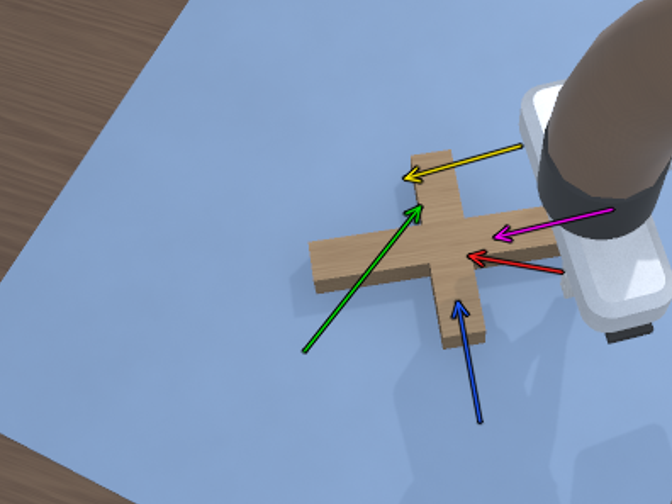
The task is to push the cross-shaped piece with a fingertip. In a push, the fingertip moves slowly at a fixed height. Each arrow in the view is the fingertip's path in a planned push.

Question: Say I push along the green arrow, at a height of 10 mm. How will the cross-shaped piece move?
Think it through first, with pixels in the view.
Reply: The push goes from (304, 351) to (419, 207).
In the view, it goes mostly up.
The center of mass is at (446, 247).
The push's line passes left of the center of mass.
Pushing up, left of the center of mass, turns it clockwise.
Answer: It slides, and turns clockwise by about 35° (seen from above).
